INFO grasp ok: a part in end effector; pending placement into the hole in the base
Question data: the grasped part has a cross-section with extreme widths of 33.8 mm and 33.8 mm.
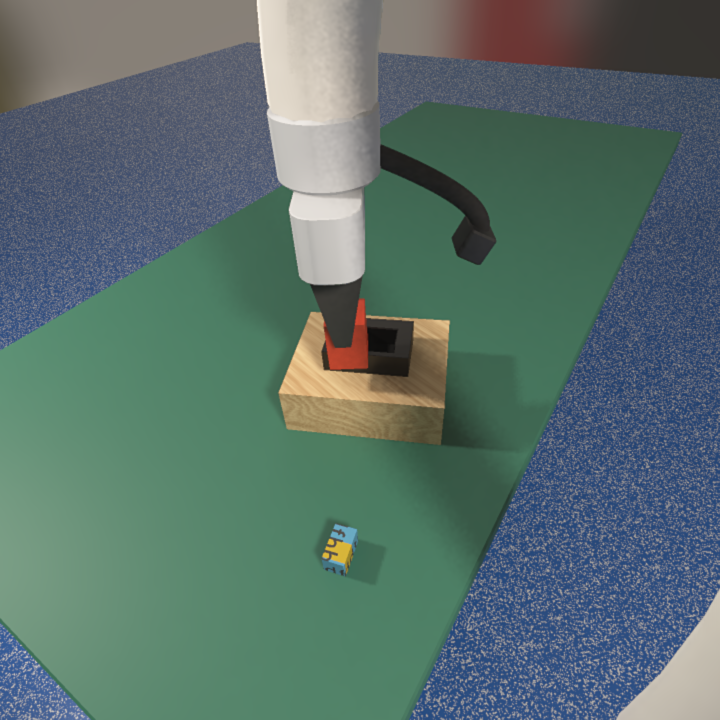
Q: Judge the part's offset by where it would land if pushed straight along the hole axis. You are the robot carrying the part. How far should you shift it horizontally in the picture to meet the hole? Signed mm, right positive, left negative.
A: +27 mm

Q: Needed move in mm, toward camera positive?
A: -22 mm

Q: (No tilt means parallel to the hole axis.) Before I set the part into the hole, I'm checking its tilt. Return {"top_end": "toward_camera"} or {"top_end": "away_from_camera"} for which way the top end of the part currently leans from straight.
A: {"top_end": "toward_camera"}

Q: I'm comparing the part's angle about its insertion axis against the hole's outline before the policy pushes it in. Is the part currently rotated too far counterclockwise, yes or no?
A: Yes.

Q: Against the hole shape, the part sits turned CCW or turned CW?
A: CCW

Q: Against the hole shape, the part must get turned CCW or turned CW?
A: CW
